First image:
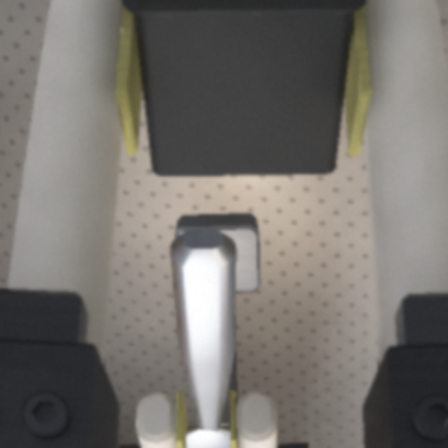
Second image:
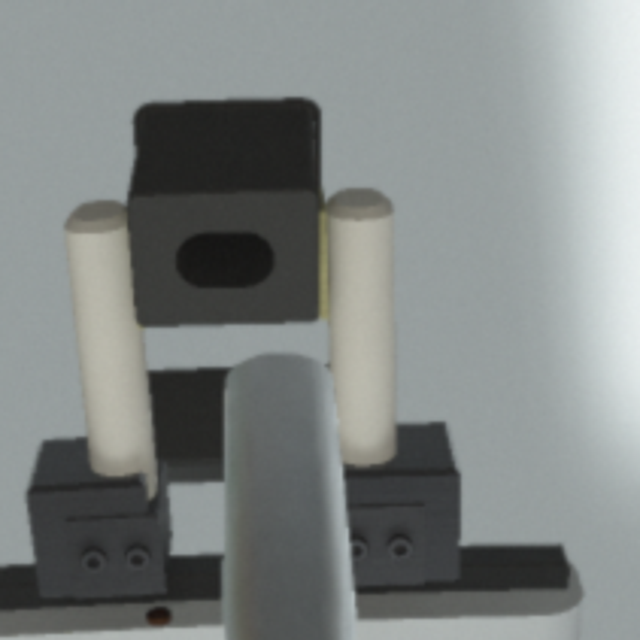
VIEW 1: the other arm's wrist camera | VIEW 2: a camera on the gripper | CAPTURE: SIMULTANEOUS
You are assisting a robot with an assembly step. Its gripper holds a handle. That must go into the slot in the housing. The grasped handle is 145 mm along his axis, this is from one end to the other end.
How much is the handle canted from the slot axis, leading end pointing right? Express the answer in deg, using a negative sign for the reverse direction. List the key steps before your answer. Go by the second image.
Leading end at [278, 369]
50 mm back along its center line: [289, 608]
If it were straight, that would be at [283, 608]
The difference has a component of 6.1 px right
At about 9.66 px/mm, that's 6.1 / 9.66 = 0.6 mm
Its rear end leans asin(0.6 / 50) = 1° that way, so its leading end points left
Answer: -1

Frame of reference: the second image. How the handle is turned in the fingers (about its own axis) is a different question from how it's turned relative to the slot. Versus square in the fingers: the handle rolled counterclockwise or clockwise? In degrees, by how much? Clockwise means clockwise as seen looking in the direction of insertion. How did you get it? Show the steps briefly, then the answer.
Across its leading end, its midline runs from [247, 370] to [310, 369]
Square in the fingers, that would run from [247, 370] to [310, 369]
So it's rolled about 0°
Answer: 0 degrees

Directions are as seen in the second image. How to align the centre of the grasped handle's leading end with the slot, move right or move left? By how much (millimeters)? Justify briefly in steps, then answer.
Leading end at [278, 369], slot at [225, 260]
Gap along the axis ≈ 44.0 mm
Pushed straight in, it lands at [276, 229]
Its miss has a component of 50.8 px right
Scale that way ≈ 6.6 px/mm
Offset = 50.8 / 6.6 = 7.7 mm
Answer: 7.7 mm left

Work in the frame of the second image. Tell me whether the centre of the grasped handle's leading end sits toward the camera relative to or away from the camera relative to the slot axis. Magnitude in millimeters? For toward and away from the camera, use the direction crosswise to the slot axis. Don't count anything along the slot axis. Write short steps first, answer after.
Leading end at [278, 369], slot at [225, 260]
Gap along the axis ≈ 44.0 mm
Pushed straight in, it lands at [276, 229]
Its miss has a component of 31.2 px toward the camera
Scale that way ≈ 5.81 px/mm
Offset = 31.2 / 5.81 = 5.4 mm
Answer: 5.4 mm toward

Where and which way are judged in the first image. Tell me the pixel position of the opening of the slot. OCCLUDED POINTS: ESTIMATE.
[242, 119]

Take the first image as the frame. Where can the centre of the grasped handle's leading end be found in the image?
[202, 238]

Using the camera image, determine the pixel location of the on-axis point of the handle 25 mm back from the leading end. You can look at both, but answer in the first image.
[205, 298]

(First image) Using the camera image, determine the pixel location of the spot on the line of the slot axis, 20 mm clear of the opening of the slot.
[242, 190]

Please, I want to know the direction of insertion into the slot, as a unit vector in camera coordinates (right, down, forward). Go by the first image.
[-0.01, -0.73, -0.69]

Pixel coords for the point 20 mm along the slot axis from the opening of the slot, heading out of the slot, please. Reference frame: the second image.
[222, 319]

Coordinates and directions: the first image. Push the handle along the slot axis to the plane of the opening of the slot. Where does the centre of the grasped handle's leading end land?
[194, 96]

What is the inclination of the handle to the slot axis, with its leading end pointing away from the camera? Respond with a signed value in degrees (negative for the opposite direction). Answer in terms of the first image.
0

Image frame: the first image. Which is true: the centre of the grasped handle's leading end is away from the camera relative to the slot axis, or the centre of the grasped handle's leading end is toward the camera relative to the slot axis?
away

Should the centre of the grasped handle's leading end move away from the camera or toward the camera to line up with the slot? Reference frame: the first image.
toward
